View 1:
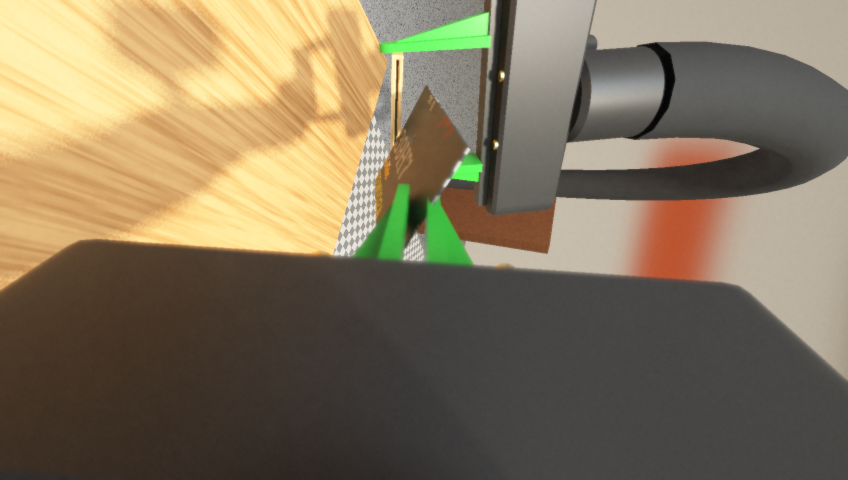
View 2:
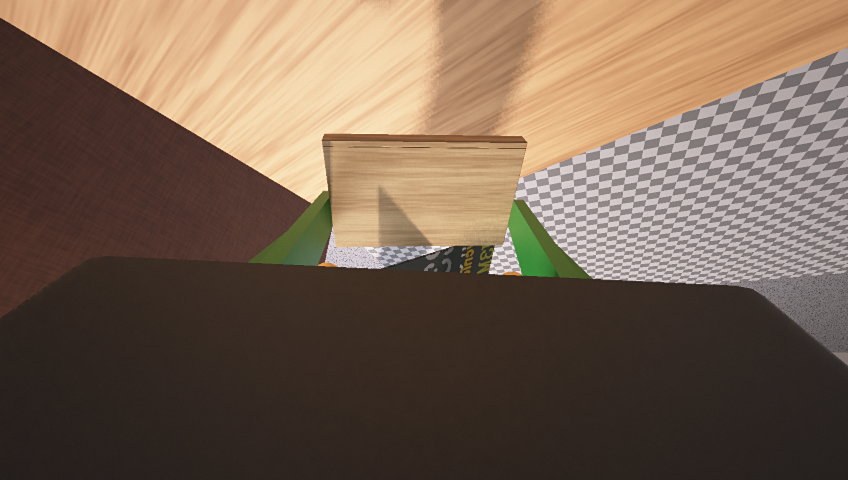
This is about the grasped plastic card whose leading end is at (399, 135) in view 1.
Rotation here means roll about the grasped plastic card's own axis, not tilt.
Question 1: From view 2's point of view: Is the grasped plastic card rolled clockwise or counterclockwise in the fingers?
Counterclockwise

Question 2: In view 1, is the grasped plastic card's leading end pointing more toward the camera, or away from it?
Away

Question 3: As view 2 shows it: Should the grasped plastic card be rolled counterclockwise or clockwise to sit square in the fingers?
Clockwise

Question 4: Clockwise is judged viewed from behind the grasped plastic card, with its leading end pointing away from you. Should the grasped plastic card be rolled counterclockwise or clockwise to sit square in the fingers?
Counterclockwise
